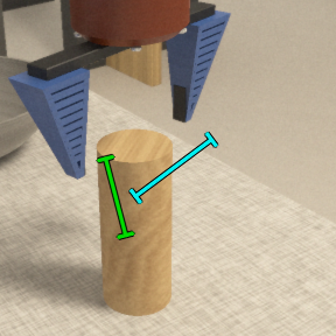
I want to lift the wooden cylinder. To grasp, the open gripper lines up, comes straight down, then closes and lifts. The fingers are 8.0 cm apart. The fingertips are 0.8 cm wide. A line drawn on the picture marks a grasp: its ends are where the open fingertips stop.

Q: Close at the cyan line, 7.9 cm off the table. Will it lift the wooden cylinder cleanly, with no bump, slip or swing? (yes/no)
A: no
